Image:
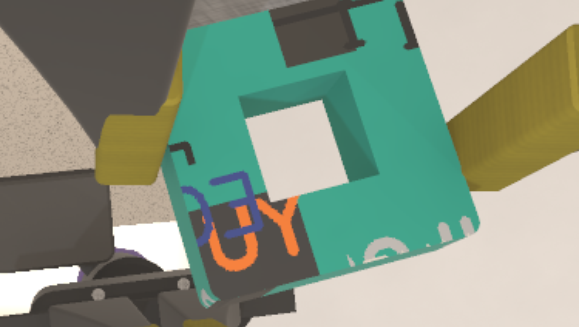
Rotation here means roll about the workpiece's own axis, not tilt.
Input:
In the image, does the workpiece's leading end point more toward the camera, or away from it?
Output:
away

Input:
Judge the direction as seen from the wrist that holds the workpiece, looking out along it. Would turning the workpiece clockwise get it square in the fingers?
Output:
yes
